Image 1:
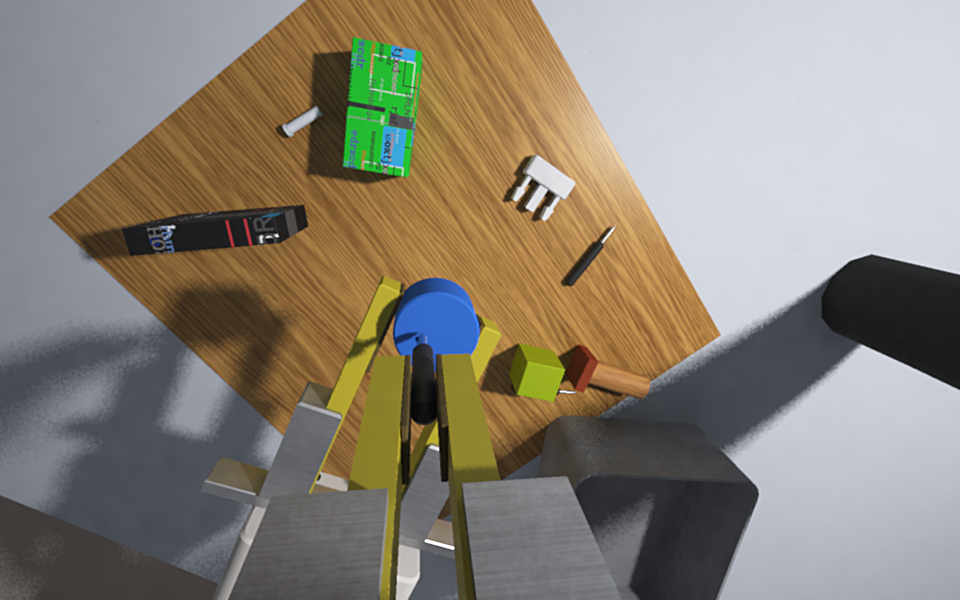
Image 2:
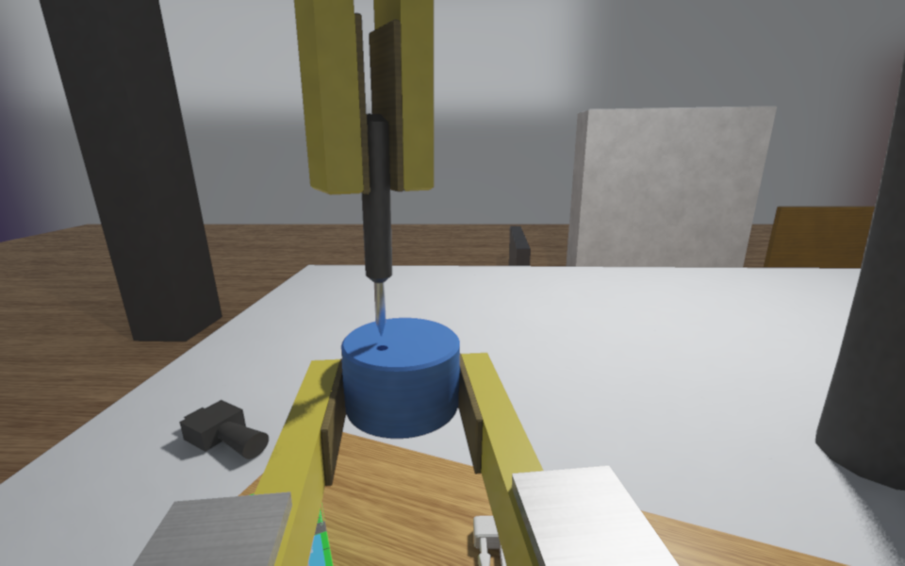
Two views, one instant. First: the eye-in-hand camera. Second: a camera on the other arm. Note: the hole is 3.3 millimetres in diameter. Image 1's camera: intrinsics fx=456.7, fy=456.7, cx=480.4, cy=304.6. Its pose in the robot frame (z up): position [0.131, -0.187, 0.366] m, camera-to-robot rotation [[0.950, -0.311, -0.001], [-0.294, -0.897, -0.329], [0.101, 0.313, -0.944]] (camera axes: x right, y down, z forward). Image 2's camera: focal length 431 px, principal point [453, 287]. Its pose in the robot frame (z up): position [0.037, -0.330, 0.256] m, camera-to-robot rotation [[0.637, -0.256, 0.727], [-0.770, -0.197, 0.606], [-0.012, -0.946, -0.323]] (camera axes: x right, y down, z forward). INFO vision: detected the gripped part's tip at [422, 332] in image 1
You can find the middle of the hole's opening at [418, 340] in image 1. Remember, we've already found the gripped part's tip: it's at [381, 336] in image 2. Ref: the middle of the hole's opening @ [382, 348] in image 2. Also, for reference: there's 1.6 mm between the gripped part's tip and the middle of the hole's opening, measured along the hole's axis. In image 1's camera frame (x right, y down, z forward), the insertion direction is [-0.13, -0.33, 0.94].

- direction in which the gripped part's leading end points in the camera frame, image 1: [-0.13, -0.33, 0.94]
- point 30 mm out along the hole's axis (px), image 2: [377, 237]
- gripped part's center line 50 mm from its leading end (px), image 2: [374, 144]
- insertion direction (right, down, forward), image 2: [-0.02, 0.95, 0.32]
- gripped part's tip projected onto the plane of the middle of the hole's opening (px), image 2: [381, 341]
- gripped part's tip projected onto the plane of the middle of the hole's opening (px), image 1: [422, 331]

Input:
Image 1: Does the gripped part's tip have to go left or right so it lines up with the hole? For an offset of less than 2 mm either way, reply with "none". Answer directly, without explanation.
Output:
none

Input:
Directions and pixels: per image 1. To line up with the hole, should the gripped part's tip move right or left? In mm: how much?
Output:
left, 1.3 mm

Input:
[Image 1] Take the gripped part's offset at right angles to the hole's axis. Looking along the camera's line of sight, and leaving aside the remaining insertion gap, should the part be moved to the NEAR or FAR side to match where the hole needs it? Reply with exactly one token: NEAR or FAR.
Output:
FAR
